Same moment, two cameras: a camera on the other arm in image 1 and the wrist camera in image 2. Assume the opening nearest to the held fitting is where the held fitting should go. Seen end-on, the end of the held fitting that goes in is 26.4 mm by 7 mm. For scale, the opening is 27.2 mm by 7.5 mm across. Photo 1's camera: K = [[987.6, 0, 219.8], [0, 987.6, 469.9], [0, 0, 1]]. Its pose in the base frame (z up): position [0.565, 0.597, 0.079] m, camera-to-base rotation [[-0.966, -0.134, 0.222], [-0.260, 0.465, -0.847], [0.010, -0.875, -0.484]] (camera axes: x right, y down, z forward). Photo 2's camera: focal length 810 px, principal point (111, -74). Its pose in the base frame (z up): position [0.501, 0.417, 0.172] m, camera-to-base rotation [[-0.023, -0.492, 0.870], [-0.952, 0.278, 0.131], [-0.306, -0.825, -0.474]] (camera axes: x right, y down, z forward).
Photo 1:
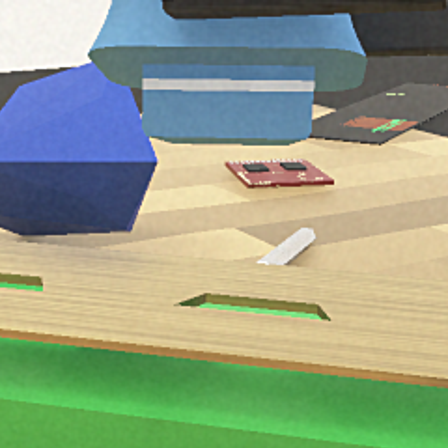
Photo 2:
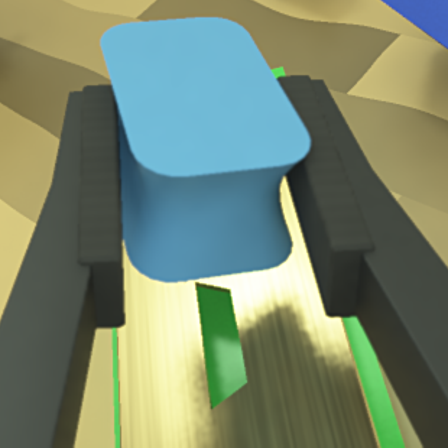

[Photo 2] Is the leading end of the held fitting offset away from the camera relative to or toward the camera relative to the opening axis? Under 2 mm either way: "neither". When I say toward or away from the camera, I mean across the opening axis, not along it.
Away
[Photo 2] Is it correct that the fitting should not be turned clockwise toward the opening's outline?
No
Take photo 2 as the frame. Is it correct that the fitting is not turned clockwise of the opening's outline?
Yes
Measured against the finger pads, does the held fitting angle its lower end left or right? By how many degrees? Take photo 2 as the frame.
Left, 4°
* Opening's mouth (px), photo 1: (256, 305)
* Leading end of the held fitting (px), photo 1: (227, 141)
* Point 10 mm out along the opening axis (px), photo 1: (257, 247)
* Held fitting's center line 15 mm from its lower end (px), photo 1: (231, 41)
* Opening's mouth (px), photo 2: (220, 336)
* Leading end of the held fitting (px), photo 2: (184, 226)
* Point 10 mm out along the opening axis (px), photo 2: (207, 306)
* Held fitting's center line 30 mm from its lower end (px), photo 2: (195, 97)
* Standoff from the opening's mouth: 26.5 mm
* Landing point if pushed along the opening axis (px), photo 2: (218, 311)
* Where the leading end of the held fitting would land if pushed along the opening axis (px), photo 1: (225, 301)
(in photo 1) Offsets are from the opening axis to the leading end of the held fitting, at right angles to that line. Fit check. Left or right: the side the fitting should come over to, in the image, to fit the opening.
Right
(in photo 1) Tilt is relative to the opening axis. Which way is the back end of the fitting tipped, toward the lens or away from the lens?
Away from the lens
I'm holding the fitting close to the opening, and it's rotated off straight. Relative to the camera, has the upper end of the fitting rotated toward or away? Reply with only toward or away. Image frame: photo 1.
away
